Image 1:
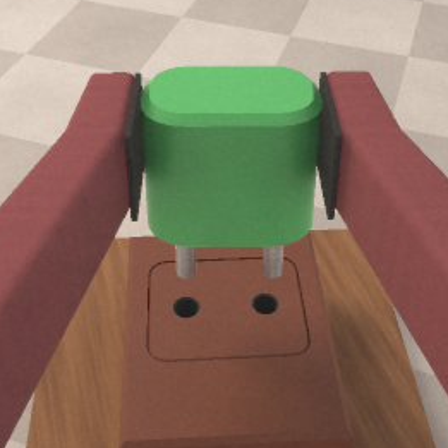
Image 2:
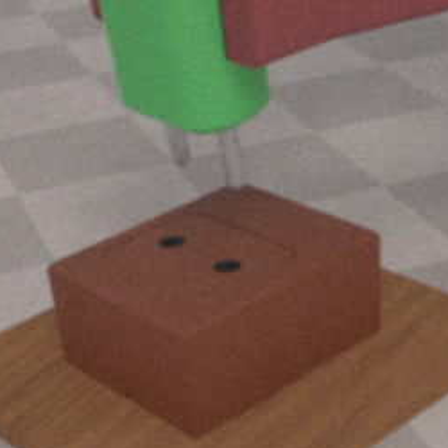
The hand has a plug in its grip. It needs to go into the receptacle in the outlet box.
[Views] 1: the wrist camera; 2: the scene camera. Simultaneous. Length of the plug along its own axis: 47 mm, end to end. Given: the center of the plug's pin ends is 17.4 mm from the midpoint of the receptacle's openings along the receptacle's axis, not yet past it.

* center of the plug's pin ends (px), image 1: (229, 273)
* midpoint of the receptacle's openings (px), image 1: (225, 305)
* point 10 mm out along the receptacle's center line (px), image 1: (226, 277)
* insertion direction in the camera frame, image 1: [0.00, 0.81, 0.59]
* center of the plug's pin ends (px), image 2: (208, 173)
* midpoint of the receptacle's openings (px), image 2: (199, 253)
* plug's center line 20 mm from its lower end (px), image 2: (192, 85)
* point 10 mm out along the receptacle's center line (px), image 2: (194, 212)
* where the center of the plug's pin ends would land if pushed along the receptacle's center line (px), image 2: (215, 244)
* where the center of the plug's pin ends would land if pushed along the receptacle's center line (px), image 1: (228, 323)

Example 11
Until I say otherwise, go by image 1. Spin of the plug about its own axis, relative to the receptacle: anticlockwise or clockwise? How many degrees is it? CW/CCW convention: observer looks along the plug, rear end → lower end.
3° clockwise

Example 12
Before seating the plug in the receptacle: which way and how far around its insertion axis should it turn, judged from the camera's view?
counterclockwise 3°

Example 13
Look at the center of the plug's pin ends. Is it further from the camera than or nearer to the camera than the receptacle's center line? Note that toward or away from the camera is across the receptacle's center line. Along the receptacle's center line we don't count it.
nearer

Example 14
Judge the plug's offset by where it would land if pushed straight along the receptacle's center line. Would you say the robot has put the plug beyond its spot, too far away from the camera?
No

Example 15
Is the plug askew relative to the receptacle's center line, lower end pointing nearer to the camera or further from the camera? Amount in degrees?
6° nearer

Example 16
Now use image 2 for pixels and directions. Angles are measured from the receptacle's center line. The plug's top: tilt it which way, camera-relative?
Away from the camera.

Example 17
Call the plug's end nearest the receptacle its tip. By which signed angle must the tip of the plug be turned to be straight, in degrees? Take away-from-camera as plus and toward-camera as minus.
-3°

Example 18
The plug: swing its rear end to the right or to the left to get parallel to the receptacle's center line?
right

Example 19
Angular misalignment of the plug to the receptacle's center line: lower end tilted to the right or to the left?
right
